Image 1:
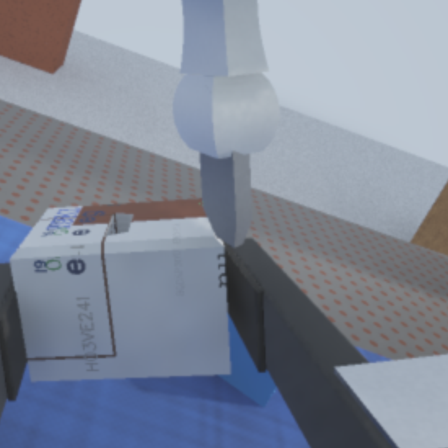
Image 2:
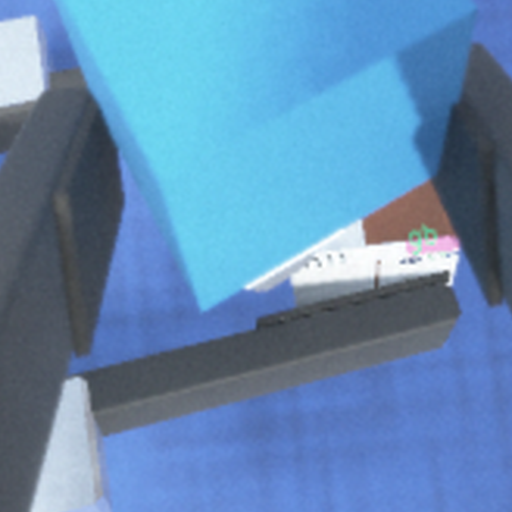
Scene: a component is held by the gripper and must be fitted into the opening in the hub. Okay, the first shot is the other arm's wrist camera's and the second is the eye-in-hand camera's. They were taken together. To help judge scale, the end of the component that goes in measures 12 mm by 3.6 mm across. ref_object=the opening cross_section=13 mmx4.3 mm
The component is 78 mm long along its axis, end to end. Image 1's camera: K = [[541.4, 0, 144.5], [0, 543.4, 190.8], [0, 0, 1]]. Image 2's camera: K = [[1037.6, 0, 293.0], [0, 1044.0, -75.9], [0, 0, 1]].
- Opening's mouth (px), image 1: (120, 223)
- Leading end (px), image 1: (229, 240)
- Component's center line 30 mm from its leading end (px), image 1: (220, 55)
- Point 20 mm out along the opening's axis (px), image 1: (108, 119)
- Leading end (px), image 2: (280, 274)
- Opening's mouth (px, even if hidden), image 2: (346, 138)
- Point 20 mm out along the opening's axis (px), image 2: (346, 76)
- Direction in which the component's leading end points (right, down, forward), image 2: [0.03, 0.60, 0.80]
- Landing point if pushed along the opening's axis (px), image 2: (281, 274)
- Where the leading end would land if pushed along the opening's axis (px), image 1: (229, 241)
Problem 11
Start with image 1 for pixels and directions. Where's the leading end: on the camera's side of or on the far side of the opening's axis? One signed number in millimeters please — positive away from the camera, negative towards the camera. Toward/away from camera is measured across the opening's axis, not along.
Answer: -13.5
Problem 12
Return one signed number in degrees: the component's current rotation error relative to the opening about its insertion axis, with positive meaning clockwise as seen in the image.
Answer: -23.8
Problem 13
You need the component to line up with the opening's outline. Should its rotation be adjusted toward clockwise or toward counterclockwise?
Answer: It should be adjusted toward clockwise.
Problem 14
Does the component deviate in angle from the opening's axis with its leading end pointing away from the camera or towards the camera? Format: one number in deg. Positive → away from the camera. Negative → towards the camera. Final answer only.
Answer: -0.8
